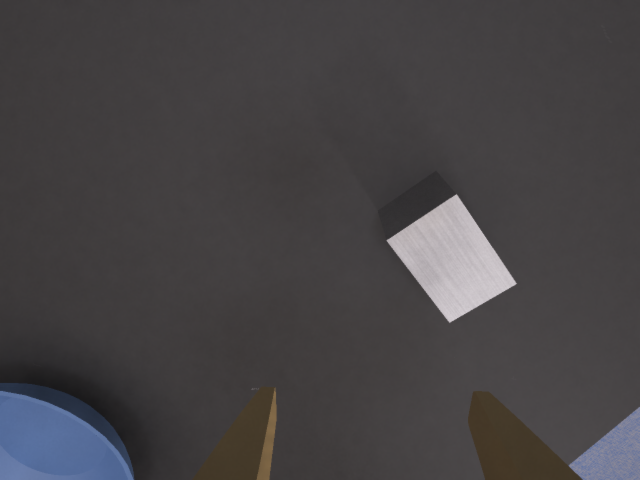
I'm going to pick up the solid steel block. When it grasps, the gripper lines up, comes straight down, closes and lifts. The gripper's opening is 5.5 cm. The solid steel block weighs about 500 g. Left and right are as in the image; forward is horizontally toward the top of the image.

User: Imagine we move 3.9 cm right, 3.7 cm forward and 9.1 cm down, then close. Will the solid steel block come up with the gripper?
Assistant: No

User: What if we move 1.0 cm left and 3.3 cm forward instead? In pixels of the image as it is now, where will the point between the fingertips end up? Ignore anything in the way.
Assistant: (339, 302)

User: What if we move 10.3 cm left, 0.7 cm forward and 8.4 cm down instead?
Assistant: (131, 251)

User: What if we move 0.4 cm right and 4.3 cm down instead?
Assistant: (373, 317)

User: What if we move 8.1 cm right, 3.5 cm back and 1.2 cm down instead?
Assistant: (603, 459)

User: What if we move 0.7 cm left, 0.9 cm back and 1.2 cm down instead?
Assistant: (345, 396)

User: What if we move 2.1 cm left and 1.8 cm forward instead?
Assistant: (296, 351)

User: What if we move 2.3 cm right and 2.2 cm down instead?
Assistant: (435, 353)

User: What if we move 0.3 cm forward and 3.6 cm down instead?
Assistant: (363, 322)
